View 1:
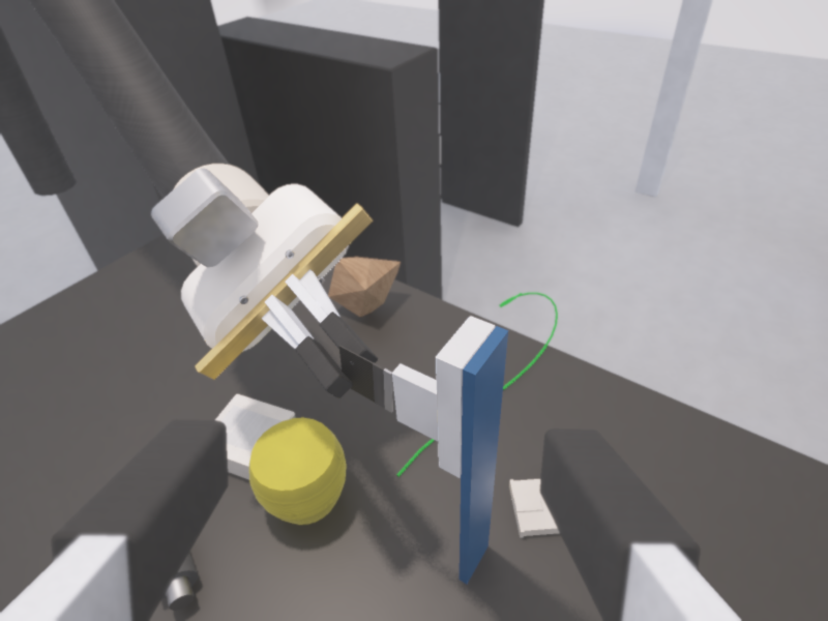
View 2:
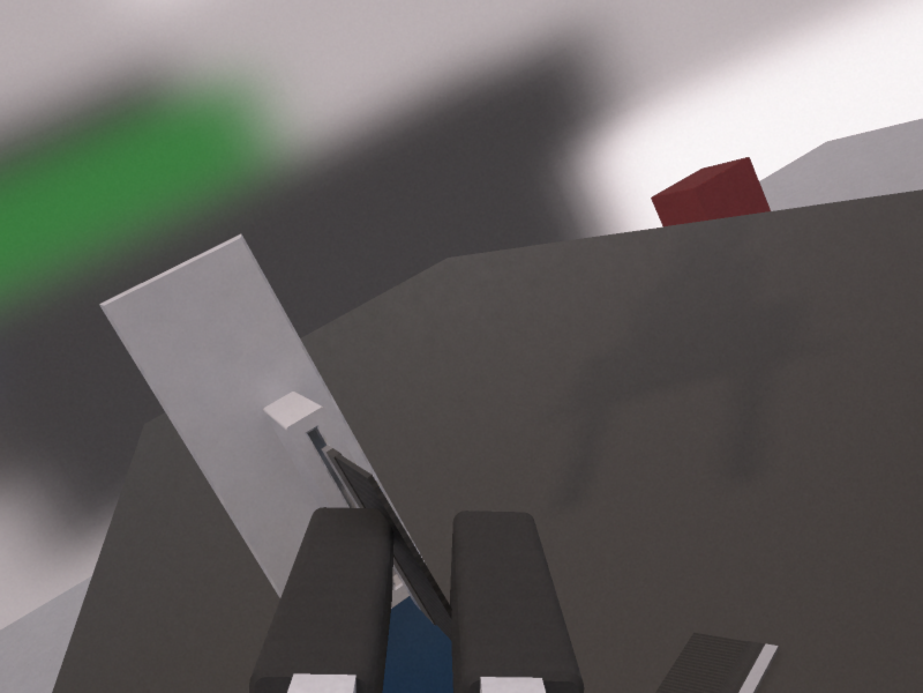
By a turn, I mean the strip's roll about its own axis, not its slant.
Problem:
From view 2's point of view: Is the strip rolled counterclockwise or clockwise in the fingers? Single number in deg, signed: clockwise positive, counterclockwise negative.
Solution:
-33
